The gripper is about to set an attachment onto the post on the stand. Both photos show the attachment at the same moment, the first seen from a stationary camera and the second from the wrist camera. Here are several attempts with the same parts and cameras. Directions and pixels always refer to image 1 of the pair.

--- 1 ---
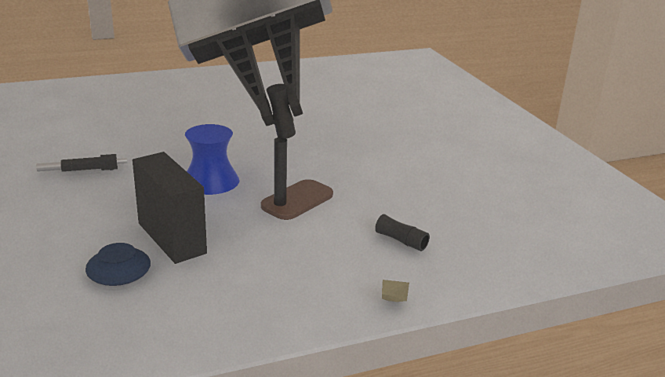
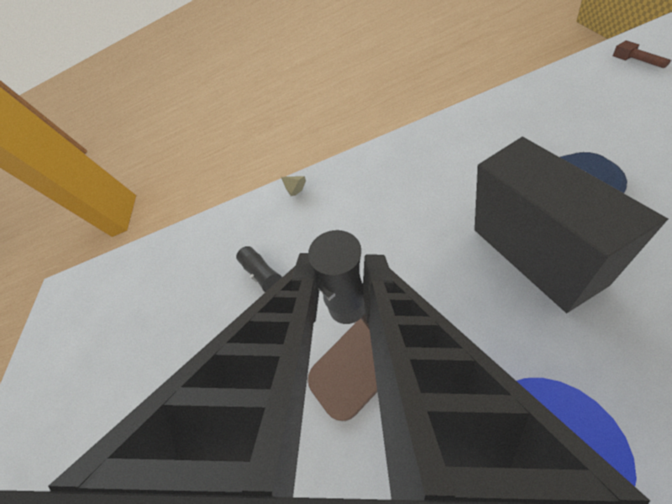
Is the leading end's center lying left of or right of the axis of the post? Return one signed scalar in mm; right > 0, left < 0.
5
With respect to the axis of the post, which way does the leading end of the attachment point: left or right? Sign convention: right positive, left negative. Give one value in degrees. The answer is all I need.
12
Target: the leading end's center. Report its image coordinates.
(286, 134)
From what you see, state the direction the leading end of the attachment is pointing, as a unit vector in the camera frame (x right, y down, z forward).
[0.16, 0.84, 0.51]

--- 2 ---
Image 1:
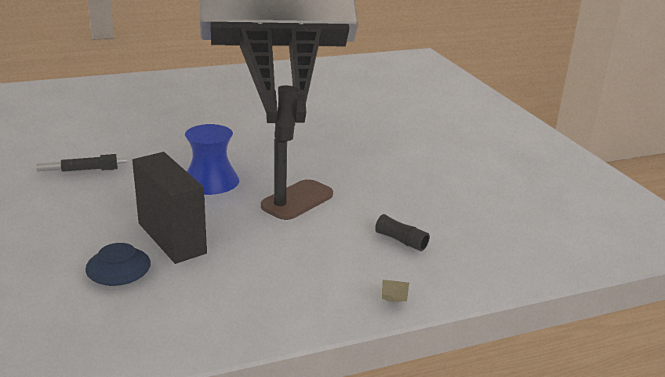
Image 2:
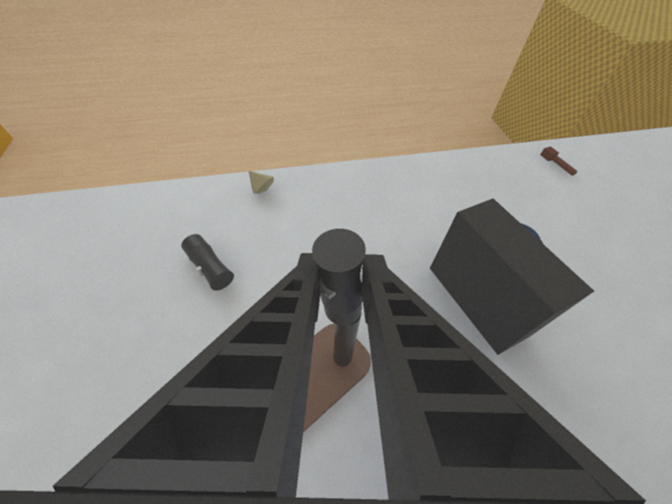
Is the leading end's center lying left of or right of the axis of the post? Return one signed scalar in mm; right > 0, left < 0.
3
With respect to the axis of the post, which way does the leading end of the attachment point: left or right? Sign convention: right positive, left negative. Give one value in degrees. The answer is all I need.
-4
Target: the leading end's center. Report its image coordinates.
(283, 137)
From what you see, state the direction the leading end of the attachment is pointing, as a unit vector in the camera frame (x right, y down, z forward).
[-0.12, 0.89, 0.45]

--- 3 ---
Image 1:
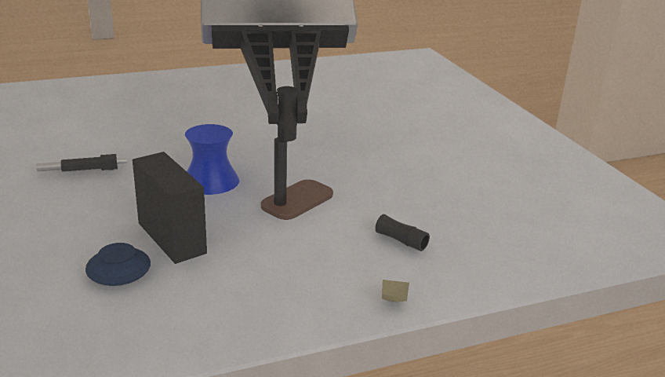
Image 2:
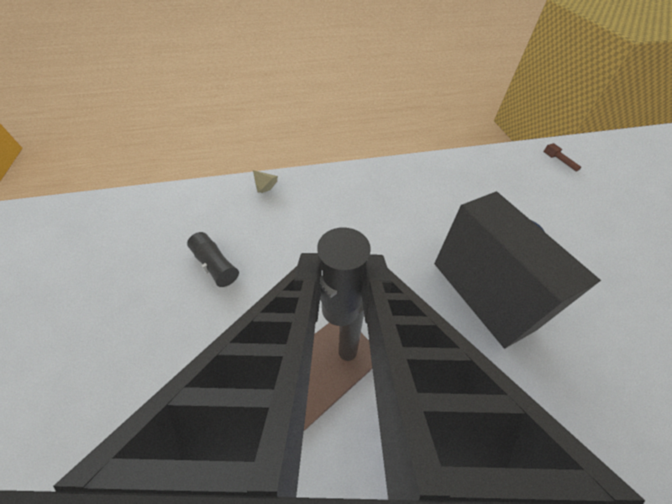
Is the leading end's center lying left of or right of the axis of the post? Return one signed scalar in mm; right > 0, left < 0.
5
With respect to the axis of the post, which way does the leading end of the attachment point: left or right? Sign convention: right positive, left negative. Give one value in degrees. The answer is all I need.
0
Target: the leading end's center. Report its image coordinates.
(287, 137)
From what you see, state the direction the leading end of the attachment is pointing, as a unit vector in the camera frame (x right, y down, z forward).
[-0.03, 0.88, 0.47]

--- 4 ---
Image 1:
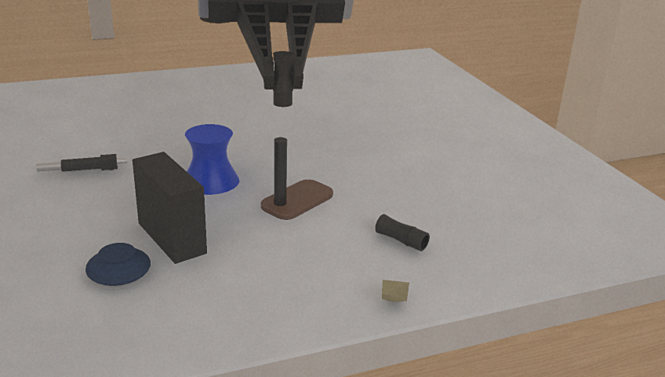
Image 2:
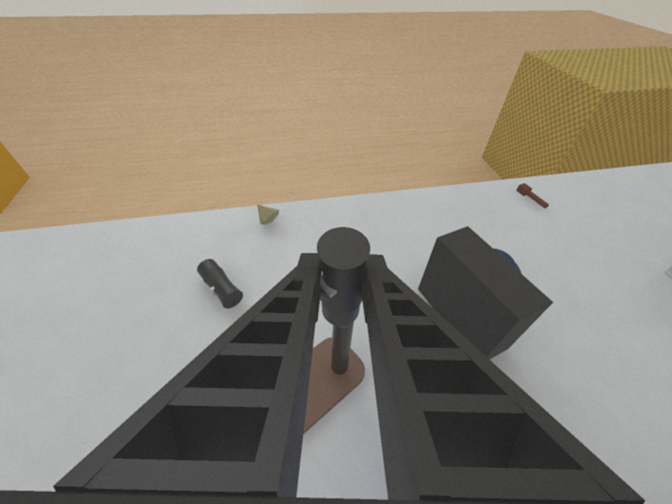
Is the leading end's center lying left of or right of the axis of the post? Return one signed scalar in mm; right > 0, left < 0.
1
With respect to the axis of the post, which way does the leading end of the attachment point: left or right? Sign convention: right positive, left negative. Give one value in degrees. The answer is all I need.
0
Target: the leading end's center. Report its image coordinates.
(282, 104)
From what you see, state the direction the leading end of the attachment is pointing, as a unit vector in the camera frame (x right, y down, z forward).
[-0.04, 0.92, 0.39]

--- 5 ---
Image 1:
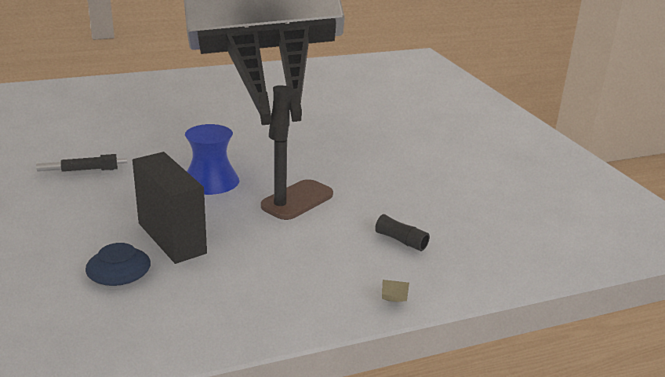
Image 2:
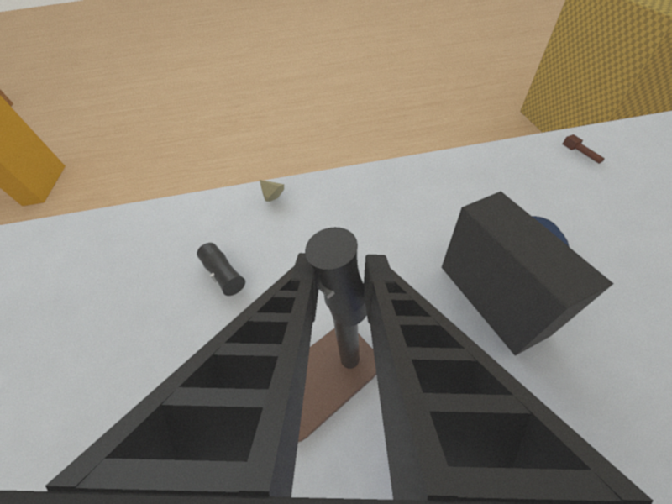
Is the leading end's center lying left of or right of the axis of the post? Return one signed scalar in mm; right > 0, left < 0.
-2
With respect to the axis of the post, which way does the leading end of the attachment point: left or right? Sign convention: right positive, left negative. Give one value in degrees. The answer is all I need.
-6
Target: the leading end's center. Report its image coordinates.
(277, 137)
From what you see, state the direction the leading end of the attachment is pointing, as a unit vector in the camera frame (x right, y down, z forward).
[-0.14, 0.88, 0.46]

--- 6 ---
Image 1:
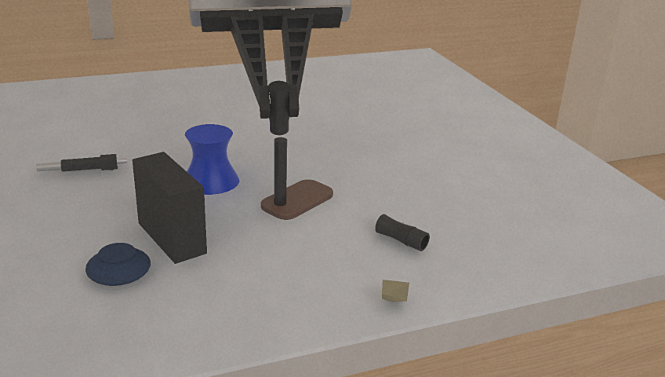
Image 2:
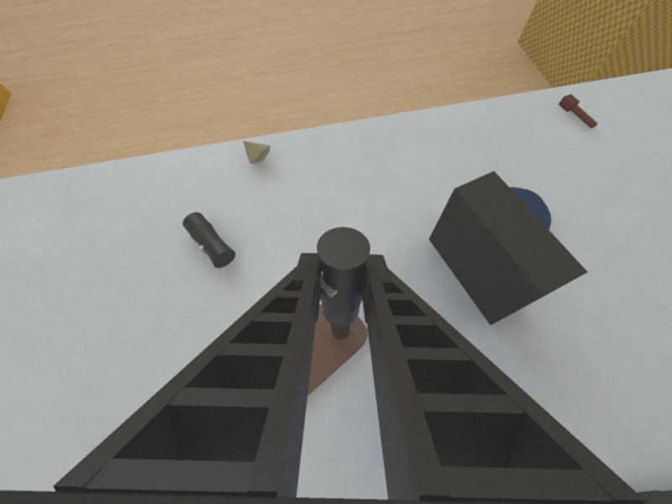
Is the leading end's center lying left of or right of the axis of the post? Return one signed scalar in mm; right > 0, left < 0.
-1
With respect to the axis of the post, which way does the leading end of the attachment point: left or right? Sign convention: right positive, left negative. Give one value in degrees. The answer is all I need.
1
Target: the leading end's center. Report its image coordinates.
(279, 130)
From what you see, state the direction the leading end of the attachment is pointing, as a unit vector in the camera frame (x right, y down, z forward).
[-0.04, 0.77, 0.64]
